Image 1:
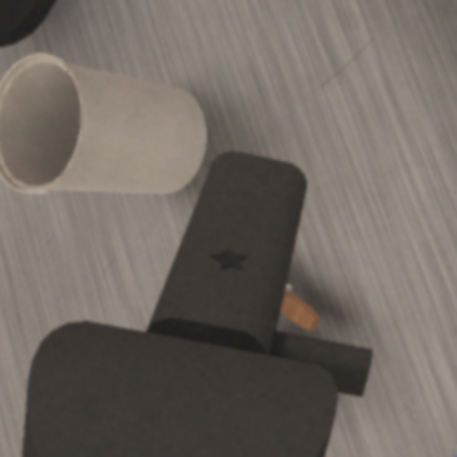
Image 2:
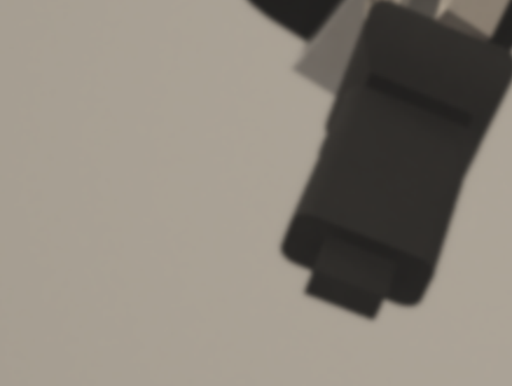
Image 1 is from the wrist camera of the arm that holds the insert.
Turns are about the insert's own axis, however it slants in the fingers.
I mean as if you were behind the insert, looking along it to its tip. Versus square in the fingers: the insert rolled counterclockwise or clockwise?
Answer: clockwise

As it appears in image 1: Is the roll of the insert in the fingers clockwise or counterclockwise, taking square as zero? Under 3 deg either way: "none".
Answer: clockwise

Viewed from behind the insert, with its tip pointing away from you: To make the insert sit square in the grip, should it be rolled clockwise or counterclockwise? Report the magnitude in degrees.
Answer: 14.3 deg counterclockwise

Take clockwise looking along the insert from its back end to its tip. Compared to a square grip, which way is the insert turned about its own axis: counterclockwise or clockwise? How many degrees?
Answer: 14.3 deg clockwise
